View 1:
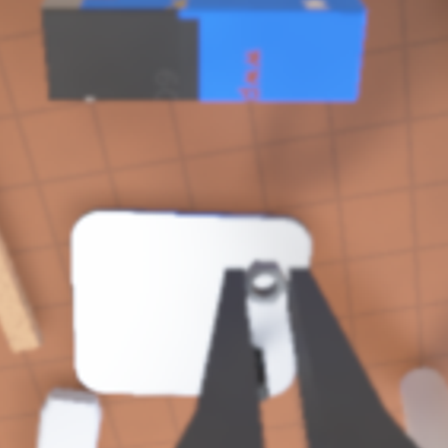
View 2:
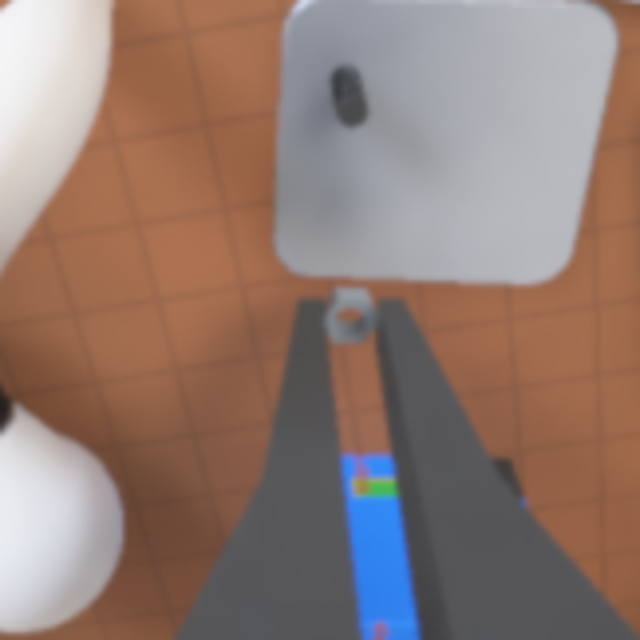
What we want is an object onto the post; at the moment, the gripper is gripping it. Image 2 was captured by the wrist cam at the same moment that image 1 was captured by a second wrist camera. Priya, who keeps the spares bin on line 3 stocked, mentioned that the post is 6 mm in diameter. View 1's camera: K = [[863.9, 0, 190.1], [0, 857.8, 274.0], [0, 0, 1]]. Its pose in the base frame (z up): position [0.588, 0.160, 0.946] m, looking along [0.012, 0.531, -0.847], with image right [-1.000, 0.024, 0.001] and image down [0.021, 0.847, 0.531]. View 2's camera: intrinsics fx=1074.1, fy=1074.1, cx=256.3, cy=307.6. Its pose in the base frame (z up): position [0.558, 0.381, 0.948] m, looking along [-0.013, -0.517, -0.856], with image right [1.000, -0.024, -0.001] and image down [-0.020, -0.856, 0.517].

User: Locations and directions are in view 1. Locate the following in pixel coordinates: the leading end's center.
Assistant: [263, 275]
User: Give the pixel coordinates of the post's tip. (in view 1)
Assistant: [259, 395]
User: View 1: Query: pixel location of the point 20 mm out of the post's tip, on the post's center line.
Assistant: [264, 446]
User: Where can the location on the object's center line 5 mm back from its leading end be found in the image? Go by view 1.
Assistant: [264, 286]
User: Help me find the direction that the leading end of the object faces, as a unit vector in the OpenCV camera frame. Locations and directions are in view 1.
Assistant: [0.00, -0.52, 0.85]
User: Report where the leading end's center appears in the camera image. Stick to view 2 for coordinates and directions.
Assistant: [348, 308]
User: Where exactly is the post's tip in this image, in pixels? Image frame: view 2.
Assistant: [352, 113]
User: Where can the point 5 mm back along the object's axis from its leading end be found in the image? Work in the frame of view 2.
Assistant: [350, 321]
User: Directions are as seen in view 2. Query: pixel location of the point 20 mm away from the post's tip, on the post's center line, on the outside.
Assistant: [361, 157]
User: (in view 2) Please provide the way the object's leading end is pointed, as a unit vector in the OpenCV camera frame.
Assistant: [0.00, -0.52, 0.85]
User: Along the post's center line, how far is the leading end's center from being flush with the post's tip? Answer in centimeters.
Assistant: 0.20 cm
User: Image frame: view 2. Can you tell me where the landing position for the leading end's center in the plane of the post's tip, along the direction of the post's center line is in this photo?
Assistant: [347, 303]
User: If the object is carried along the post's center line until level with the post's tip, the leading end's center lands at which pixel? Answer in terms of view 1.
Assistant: [262, 271]
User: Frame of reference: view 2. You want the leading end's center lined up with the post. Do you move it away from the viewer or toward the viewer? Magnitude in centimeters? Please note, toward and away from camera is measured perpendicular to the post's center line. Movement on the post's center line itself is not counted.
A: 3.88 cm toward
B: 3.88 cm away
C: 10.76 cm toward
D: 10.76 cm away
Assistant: A
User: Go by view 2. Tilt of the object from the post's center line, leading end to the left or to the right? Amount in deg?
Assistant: Can't tell exactly from this view: somewhere between 26° left and 4° right. I'd look again from closer, or from another side.
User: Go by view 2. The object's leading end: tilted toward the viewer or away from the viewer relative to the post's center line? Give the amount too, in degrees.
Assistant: Can't tell exactly from this view: probably between 4° toward and 26° away. I'd look again from closer, or from another side.
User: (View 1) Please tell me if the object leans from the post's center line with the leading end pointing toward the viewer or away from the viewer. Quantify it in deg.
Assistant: Can't tell exactly from this view: somewhere between 20° toward and 10° away. I'd look again from closer, or from another side.
